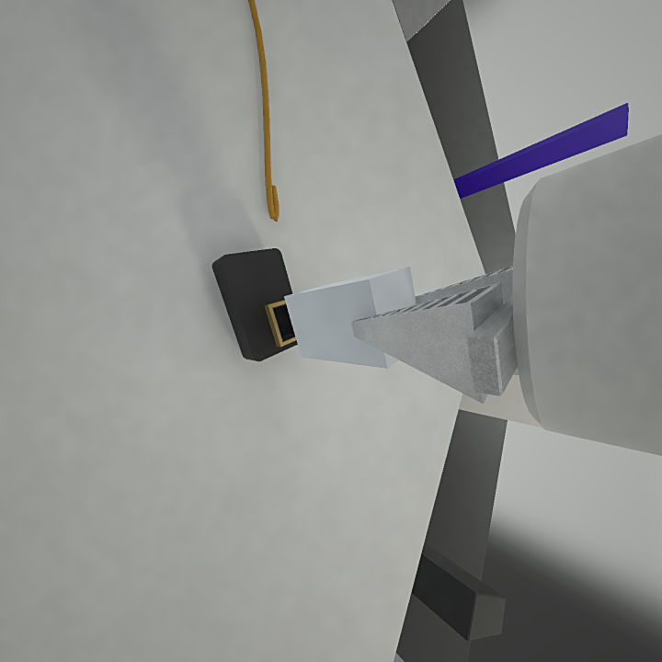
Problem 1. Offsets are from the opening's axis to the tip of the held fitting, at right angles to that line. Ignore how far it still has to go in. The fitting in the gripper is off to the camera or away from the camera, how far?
Away from the camera, 2.0 mm.
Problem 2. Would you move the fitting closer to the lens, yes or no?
Yes
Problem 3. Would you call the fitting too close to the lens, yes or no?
No
